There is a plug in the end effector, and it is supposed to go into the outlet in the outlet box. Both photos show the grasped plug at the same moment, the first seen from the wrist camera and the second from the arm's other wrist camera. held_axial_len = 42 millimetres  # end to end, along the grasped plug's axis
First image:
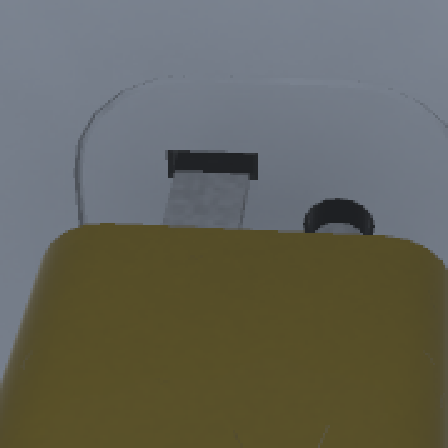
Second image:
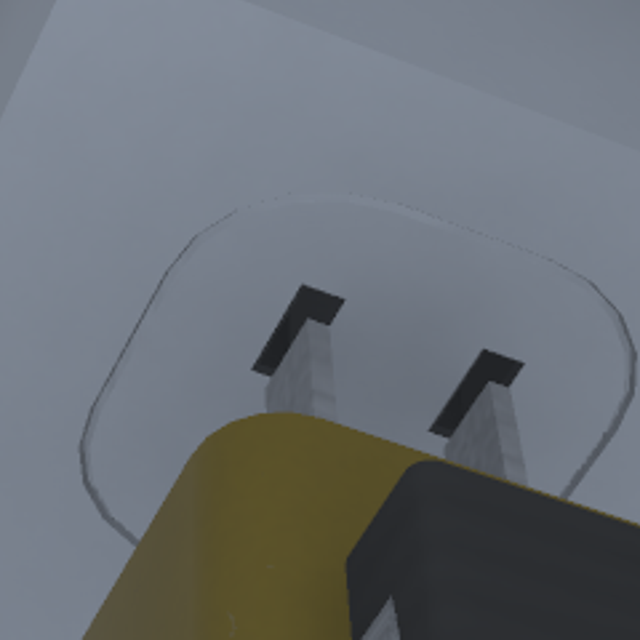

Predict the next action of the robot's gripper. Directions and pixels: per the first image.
It's lined up and straight, so guide it straight in.
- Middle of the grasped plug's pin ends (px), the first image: (272, 236)
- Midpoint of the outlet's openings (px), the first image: (272, 223)
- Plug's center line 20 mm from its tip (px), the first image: (244, 410)
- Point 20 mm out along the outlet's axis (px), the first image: (248, 397)
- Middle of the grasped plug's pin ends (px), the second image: (351, 438)
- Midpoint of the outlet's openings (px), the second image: (353, 420)
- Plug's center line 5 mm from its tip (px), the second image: (357, 496)
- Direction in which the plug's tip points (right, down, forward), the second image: [0.00, -0.49, 0.87]
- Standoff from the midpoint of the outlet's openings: 1.6 mm
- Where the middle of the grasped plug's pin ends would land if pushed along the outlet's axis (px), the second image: (350, 421)
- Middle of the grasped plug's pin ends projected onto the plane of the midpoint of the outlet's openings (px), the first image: (274, 224)
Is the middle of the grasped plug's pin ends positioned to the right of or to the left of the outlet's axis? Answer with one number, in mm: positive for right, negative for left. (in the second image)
-0.2
